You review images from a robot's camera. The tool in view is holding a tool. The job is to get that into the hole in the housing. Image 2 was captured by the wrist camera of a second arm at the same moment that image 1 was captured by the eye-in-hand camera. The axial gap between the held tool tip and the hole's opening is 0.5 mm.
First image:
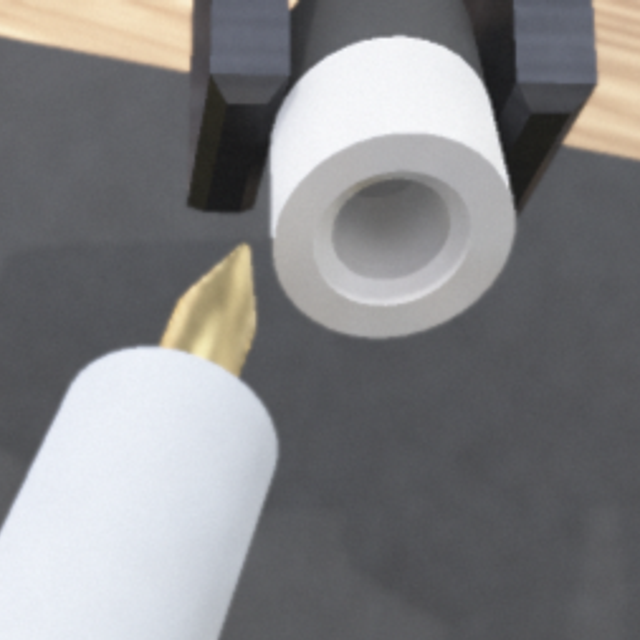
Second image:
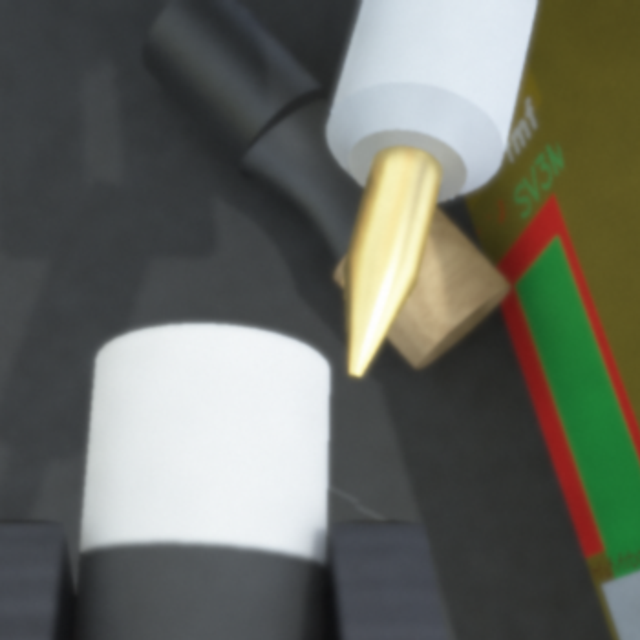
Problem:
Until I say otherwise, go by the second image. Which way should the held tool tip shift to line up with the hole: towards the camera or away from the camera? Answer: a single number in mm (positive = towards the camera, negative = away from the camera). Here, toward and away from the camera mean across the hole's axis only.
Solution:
1.6
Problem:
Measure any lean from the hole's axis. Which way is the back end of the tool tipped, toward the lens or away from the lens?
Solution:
Away from the lens
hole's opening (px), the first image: (391, 241)
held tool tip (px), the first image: (243, 249)
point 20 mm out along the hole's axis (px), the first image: (417, 453)
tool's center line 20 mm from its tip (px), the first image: (157, 463)
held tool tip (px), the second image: (354, 376)
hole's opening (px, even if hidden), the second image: (212, 370)
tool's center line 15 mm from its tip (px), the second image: (404, 178)
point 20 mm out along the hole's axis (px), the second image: (227, 89)
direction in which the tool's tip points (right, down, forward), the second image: [-0.27, 0.91, -0.31]
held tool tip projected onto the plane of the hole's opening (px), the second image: (354, 383)
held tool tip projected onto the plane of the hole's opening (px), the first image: (244, 245)
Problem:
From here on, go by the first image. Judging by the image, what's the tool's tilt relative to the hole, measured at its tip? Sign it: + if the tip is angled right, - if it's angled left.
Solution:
13.2°
